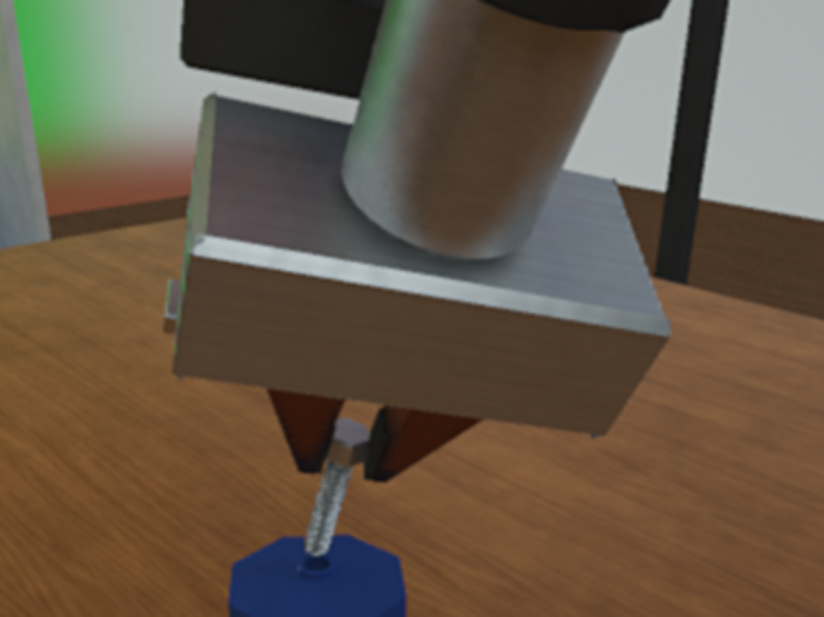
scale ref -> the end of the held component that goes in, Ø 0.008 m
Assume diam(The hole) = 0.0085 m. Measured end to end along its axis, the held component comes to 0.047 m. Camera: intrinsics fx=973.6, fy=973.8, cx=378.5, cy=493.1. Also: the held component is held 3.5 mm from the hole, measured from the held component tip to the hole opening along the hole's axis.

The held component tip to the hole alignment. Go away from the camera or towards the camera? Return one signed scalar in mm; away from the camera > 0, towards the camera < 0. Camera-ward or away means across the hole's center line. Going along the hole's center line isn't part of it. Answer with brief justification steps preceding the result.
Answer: Tip at (315, 547), hole at (316, 563)
Gap along the axis ≈ 3.5 mm
Pushed straight in, it lands at (315, 556)
Its miss has a component of 7.2 px away from the camera
Scale that way ≈ 1.68 px/mm
Offset = 7.2 / 1.68 = 4.3 mm
Answer: -4.3
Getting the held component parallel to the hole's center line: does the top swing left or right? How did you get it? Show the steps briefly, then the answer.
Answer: Tip at (315, 547)
30 mm back along its center line: (336, 476)
If it were straight, that would be at (312, 462)
The difference has a component of 23.1 px right
At about 3.33 px/mm, that's 23.1 / 3.33 = 6.9 mm
Its top leans asin(6.9 / 30) = 13° that way, so its tip points left
Answer: Left
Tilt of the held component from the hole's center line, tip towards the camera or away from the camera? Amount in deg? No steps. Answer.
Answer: Away, 13°
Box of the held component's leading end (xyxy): [303, 538, 327, 556]
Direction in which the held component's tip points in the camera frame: [-0.25, 0.74, 0.63]
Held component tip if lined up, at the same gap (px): (316, 554)
